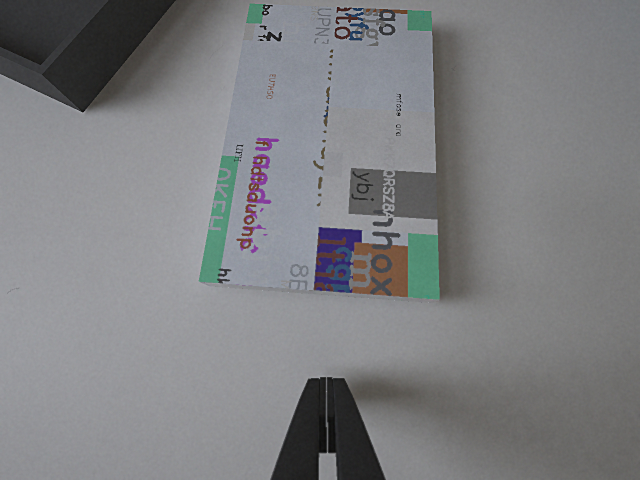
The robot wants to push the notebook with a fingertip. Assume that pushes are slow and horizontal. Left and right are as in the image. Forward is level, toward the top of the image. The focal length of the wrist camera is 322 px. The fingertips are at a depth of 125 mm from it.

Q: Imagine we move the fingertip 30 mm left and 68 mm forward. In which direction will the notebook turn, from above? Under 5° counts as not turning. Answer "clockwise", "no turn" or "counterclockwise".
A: clockwise

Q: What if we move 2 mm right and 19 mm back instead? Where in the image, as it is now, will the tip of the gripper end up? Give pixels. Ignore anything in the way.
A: (333, 448)

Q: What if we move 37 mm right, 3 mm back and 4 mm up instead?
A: (426, 402)

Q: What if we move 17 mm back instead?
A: (326, 442)
